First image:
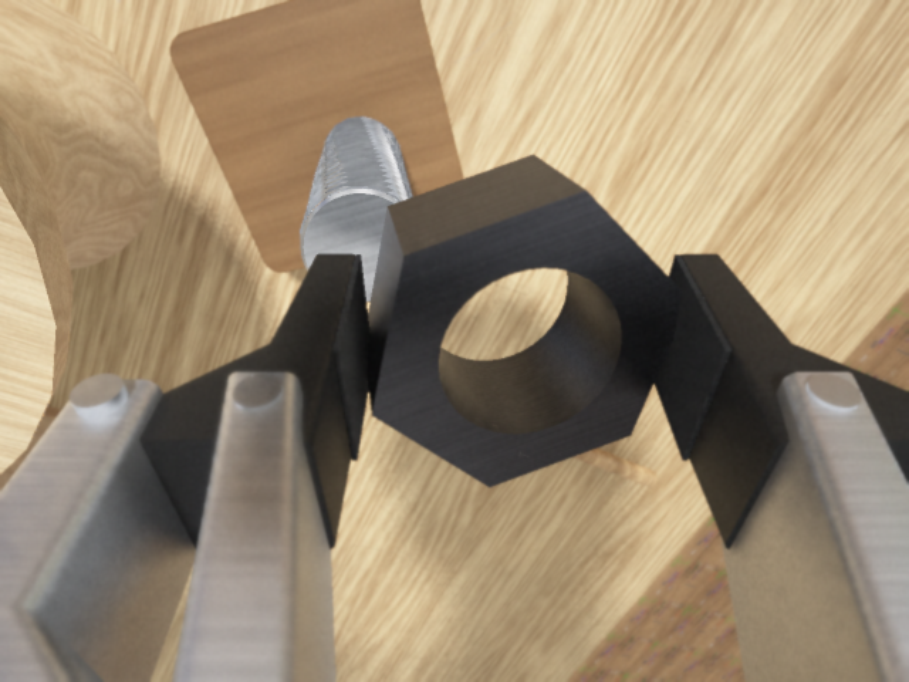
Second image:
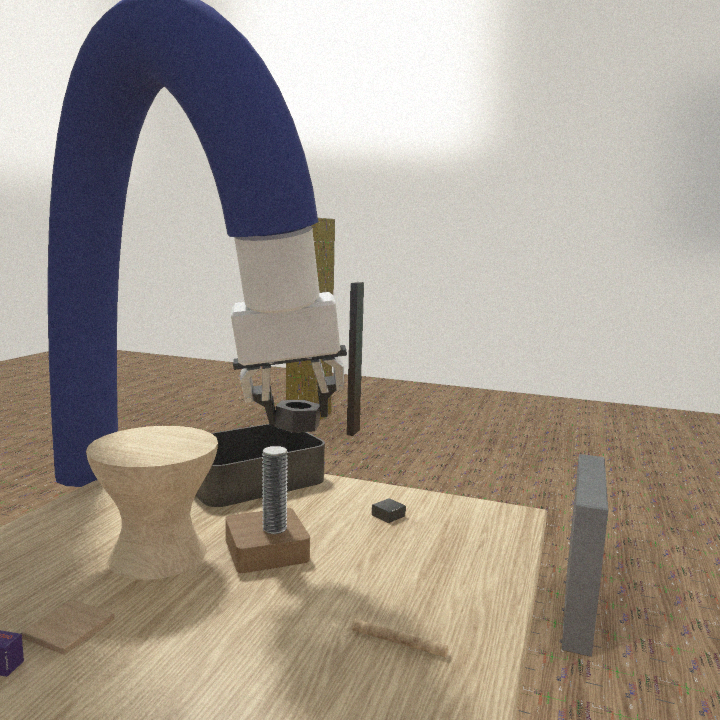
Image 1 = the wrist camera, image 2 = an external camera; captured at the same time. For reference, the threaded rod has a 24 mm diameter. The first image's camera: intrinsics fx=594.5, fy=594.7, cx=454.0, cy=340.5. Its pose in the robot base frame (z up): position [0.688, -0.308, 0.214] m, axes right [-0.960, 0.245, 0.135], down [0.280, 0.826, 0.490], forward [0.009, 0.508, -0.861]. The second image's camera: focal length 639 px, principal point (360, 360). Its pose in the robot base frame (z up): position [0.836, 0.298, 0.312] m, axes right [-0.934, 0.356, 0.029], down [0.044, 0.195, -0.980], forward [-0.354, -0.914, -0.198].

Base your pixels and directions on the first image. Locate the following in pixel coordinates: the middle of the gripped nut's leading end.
(493, 293)

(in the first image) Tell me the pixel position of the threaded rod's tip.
(362, 250)

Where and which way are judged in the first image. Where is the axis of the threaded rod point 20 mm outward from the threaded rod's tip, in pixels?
(362, 294)

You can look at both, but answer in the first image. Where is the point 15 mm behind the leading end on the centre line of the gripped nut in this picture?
(520, 337)

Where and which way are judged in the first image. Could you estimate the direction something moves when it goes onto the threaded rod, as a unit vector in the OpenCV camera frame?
[-0.13, -0.49, 0.86]

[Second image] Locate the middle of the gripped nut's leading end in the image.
(297, 426)

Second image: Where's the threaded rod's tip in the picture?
(274, 450)

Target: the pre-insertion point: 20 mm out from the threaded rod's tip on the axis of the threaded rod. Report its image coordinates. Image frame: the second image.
(275, 429)

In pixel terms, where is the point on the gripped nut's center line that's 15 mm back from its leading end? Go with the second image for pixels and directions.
(298, 410)

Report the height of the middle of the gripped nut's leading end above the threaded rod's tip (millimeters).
23.4

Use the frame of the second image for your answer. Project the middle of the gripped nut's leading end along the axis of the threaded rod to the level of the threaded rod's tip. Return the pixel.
(296, 449)

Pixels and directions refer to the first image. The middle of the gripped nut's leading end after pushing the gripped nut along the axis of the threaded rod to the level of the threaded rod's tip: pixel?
(470, 242)

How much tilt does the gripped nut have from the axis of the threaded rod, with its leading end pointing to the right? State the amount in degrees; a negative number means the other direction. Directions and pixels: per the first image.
-3

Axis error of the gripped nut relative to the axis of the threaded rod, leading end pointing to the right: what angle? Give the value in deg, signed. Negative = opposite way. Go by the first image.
-3

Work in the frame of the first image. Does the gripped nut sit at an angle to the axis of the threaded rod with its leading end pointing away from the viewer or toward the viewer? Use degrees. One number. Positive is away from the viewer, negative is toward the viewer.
0

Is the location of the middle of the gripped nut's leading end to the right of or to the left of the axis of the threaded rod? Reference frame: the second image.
right

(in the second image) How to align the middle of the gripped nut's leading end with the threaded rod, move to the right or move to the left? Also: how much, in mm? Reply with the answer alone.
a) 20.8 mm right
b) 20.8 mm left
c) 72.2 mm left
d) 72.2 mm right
b
